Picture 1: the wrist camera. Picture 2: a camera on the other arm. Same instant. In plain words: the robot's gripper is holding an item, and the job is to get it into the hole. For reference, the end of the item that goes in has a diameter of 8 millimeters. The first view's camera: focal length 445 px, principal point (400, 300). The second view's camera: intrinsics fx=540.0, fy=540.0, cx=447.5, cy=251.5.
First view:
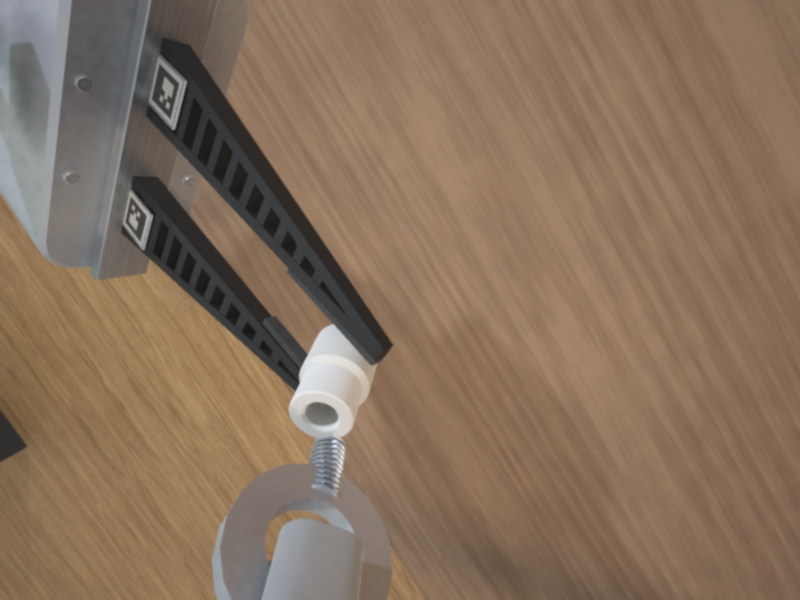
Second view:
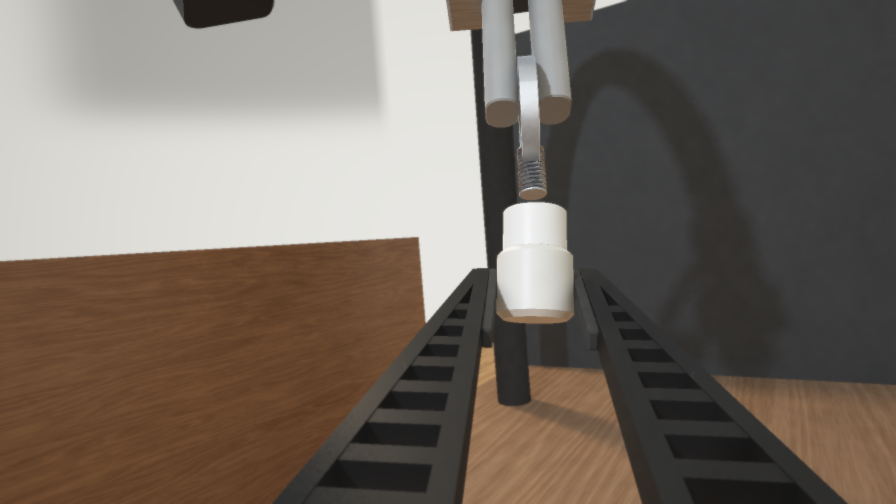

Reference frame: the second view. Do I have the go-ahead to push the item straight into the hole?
Not yet. Tilt the item's back end 3.2° right and 5.3° towards the camera, pivoting on its tip. Move the item 4.6 mm towards the camera. Then guide it straight in.
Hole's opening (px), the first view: (320, 417)
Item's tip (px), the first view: (330, 444)
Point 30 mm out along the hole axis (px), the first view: (274, 532)
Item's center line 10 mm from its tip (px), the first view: (322, 481)
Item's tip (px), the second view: (533, 194)
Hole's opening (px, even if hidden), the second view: (534, 211)
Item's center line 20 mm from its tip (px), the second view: (529, 132)
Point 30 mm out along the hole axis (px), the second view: (534, 109)
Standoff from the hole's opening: 6.4 mm
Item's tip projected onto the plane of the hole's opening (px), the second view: (533, 216)
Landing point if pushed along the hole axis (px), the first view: (337, 424)
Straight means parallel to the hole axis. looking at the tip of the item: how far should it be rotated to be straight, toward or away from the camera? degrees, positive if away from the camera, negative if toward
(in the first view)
-2.1°
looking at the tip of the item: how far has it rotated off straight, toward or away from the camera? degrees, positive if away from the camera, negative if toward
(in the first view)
+2.1°
